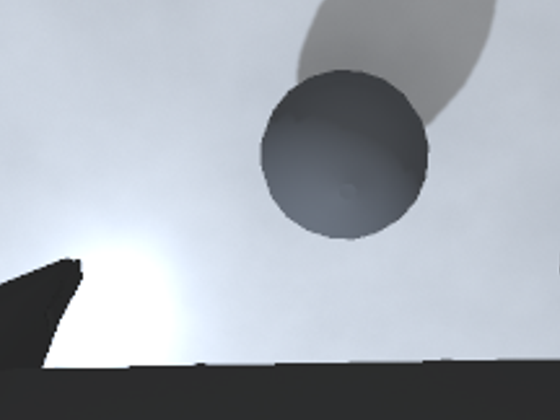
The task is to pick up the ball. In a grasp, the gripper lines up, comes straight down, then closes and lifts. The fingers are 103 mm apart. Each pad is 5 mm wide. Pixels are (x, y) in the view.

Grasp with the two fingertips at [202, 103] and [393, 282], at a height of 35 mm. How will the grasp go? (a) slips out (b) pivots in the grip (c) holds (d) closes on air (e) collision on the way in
a
